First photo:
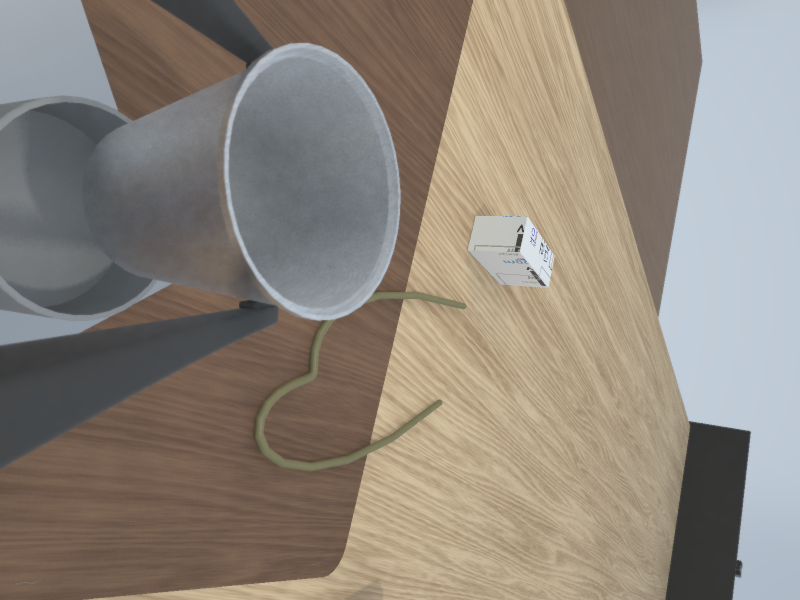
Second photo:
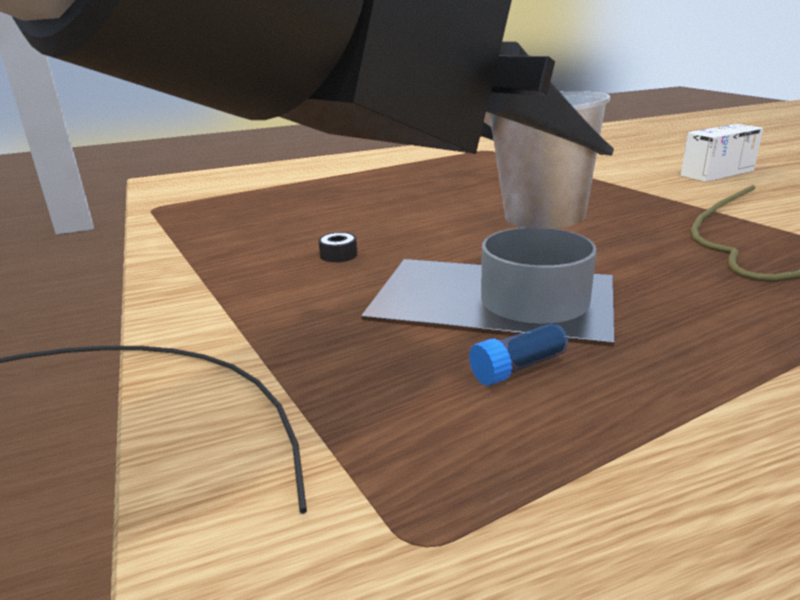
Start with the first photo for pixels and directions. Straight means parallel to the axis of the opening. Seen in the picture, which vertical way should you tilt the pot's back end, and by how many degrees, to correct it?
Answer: Down, 3.3°
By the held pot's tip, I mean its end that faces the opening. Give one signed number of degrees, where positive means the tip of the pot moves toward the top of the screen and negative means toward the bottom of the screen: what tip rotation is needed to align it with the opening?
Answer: 3.3
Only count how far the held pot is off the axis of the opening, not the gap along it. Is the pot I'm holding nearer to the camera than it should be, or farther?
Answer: It's farther than it should be.
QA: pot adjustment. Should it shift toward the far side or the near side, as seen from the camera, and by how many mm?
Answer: Near side, 12.5 mm
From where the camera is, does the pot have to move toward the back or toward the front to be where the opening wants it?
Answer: front
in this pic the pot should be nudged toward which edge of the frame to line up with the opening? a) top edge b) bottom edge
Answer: b
